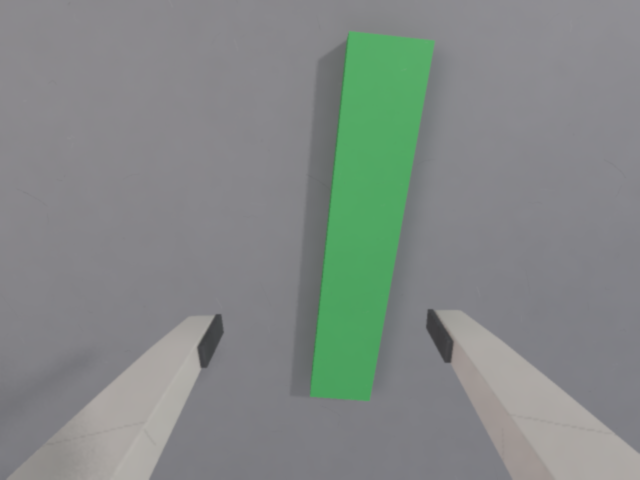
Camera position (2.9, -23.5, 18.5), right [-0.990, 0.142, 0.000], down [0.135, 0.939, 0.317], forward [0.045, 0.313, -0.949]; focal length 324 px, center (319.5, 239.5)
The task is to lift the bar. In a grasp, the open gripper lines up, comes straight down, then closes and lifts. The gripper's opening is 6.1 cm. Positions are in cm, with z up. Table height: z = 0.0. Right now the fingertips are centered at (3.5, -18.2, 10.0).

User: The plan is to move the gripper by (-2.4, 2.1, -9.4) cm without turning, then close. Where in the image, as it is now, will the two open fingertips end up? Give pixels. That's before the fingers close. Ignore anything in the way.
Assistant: (315, 259) and (418, 256)

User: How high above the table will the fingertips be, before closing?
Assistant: 0.6 cm

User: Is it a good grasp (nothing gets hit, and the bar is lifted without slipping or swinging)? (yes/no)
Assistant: yes

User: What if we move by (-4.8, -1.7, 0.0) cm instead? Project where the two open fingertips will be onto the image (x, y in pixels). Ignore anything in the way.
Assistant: (376, 249) and (597, 244)

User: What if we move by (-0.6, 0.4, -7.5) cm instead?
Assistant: (277, 247) and (394, 244)
